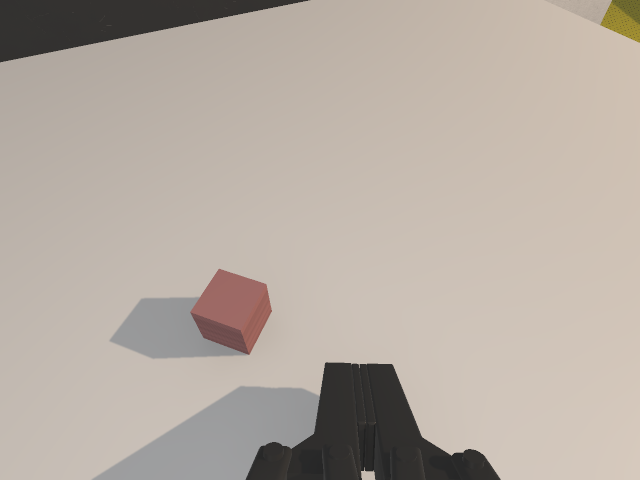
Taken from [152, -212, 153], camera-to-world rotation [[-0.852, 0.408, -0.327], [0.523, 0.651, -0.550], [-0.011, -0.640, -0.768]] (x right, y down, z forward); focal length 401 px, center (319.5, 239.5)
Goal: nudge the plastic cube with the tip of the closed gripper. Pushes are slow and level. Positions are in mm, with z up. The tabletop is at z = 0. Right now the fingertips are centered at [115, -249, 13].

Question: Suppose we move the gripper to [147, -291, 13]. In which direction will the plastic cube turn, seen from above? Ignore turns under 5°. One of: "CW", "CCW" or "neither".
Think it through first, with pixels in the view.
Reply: The push goes from [358, 383] to [226, 334].
In the view, it goes mostly left.
The center of mass is at [234, 311].
The push's line passes below the center of mass.
Pushing left, below the center of mass, turns it clockwise.
Answer: CW

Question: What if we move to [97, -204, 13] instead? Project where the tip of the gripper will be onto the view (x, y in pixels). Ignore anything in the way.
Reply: [492, 477]

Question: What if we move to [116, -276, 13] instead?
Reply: [316, 325]

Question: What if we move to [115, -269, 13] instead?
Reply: [327, 339]
